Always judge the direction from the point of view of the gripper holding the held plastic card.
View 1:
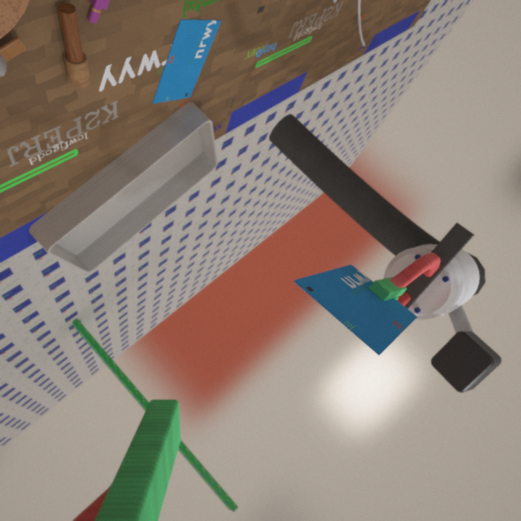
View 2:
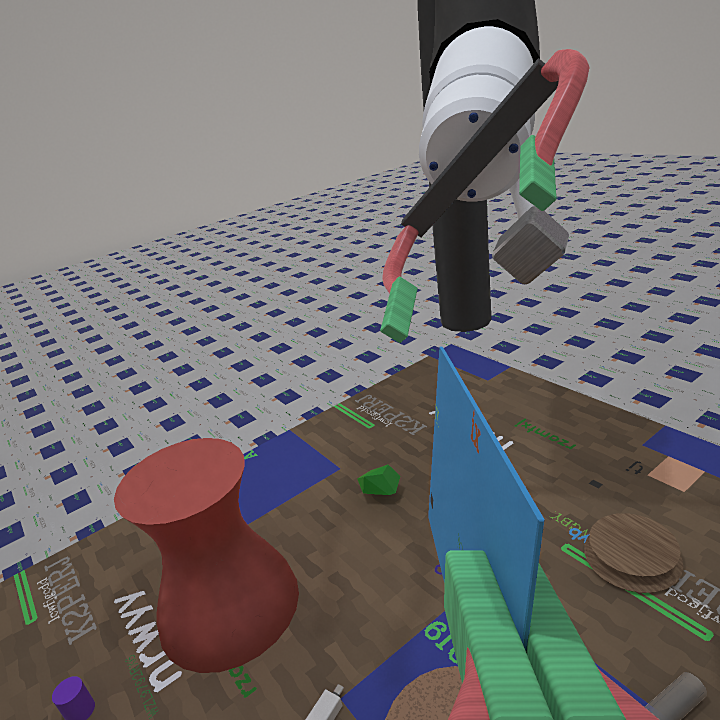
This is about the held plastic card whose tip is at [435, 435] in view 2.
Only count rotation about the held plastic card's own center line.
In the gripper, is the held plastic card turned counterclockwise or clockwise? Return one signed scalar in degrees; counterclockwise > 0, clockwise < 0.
-1
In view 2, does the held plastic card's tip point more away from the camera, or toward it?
away
